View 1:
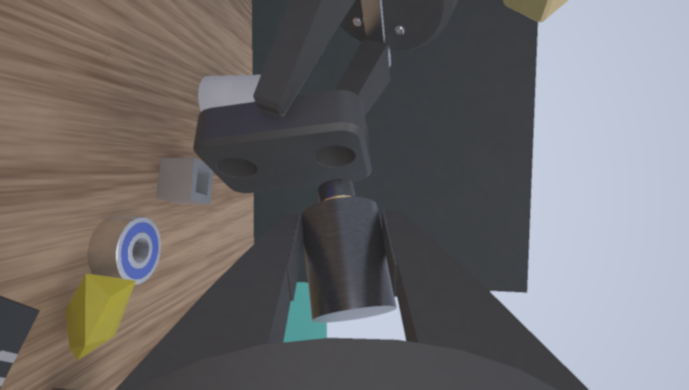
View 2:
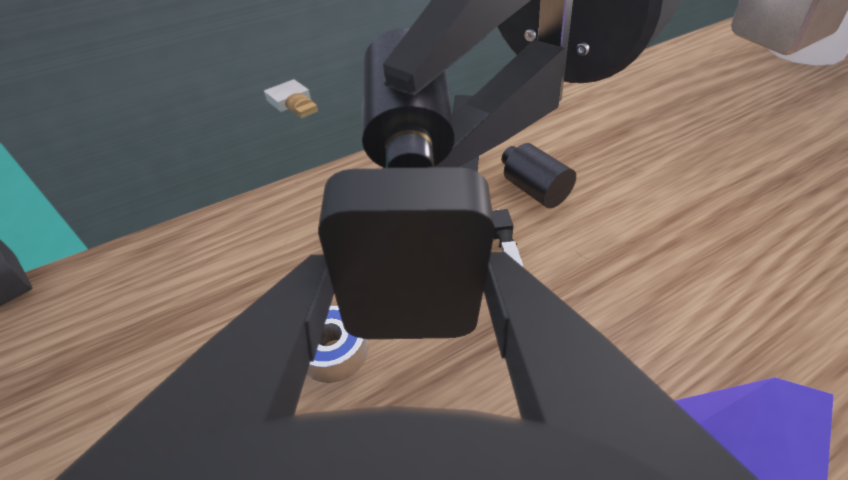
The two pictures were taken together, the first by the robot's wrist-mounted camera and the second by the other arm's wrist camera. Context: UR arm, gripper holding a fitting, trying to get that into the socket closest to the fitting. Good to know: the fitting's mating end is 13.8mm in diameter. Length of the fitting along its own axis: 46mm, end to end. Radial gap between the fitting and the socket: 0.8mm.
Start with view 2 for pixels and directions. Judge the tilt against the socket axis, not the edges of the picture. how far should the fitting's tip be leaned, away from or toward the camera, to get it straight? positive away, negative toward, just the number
-6°
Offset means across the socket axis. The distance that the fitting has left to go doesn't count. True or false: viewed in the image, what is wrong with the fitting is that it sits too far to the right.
False
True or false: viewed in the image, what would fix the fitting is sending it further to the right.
True
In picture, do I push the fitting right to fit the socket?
Yes
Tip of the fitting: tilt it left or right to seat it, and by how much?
Left by 2°
